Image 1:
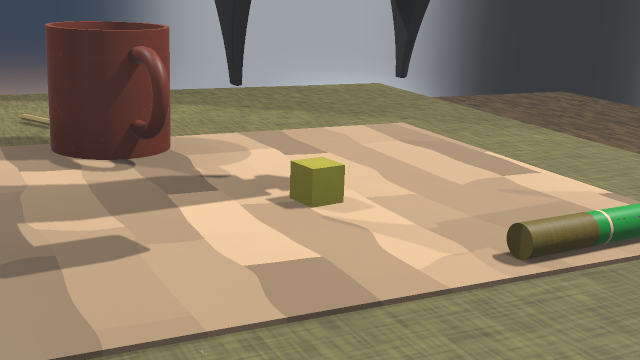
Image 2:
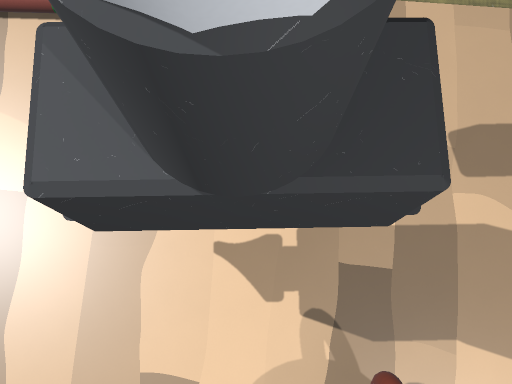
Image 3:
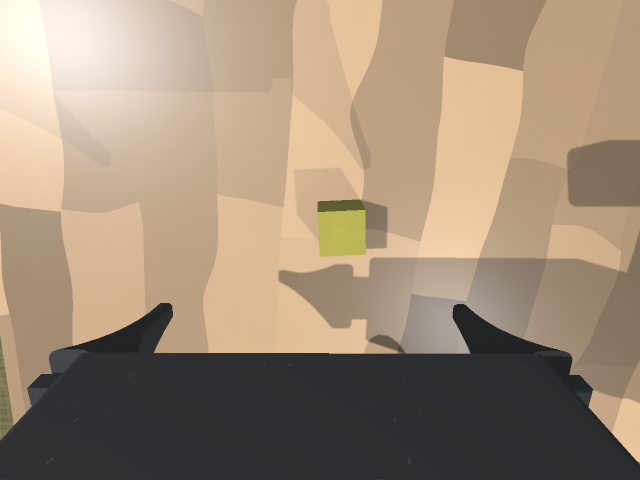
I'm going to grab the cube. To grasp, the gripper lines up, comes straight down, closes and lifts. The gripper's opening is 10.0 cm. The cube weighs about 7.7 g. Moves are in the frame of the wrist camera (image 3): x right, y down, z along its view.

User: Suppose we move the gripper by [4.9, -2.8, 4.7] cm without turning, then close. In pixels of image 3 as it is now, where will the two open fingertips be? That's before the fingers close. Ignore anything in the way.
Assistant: [312, 232] and [525, 234]

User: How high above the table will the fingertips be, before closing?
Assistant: 0.8 cm

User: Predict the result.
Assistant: It's held firmly, and lifts cleanly.

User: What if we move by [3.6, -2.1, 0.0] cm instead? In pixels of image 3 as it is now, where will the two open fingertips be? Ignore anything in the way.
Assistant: [273, 251] and [552, 253]
